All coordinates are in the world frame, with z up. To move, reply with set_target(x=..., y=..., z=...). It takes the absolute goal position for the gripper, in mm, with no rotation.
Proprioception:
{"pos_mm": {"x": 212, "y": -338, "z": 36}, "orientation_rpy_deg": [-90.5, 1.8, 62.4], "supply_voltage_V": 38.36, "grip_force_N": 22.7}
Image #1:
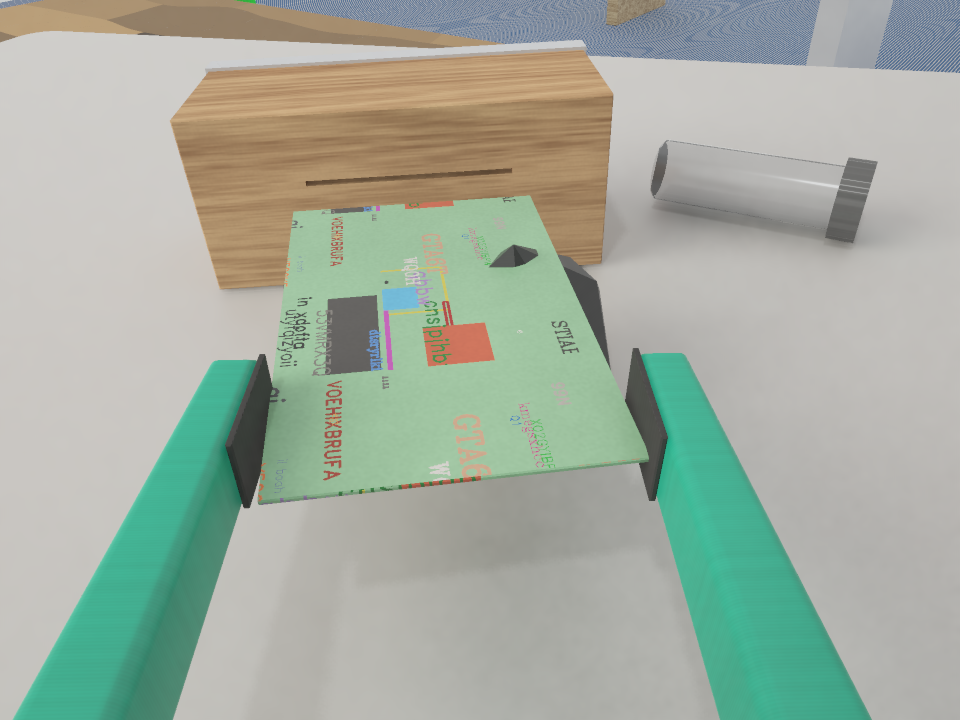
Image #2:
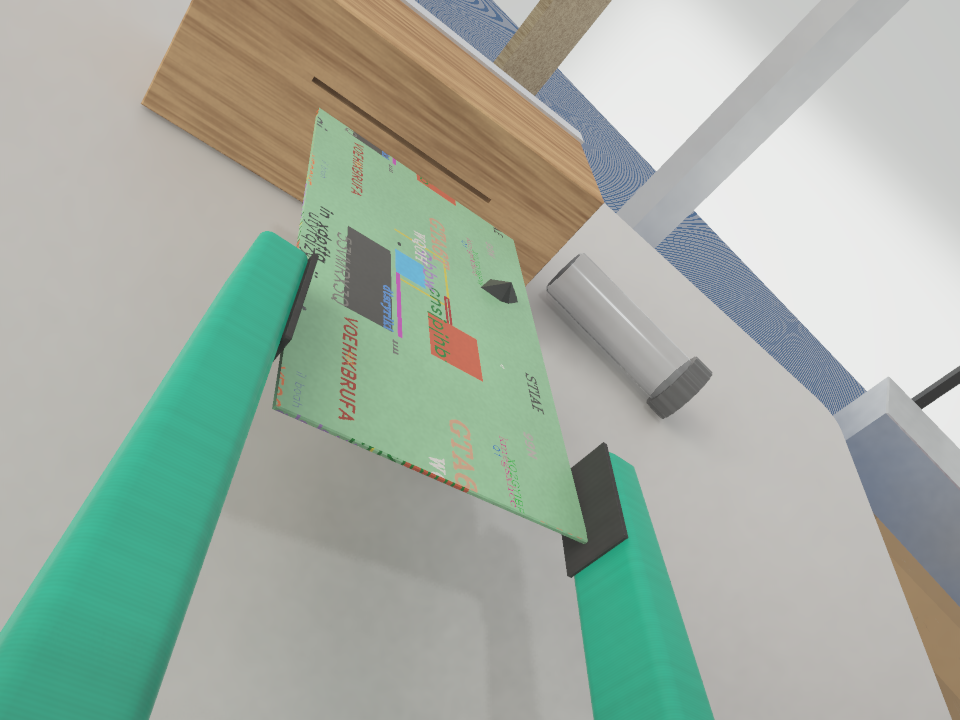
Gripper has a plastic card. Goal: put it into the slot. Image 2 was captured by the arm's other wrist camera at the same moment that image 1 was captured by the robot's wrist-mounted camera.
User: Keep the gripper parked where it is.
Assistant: set_target(x=212, y=-338, z=36)
